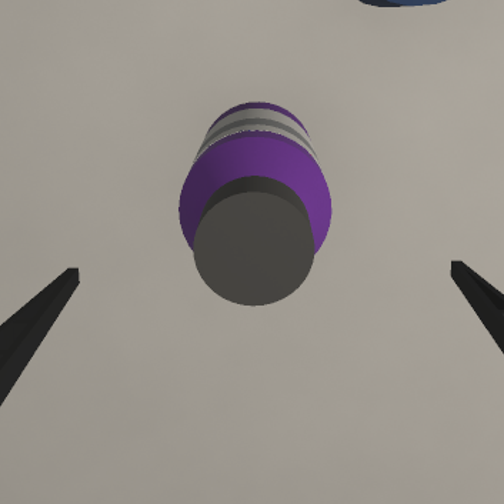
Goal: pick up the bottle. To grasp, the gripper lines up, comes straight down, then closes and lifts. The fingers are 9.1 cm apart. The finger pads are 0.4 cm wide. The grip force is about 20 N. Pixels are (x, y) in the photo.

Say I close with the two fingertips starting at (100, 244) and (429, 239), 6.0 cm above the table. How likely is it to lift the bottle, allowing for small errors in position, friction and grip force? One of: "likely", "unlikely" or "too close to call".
too close to call
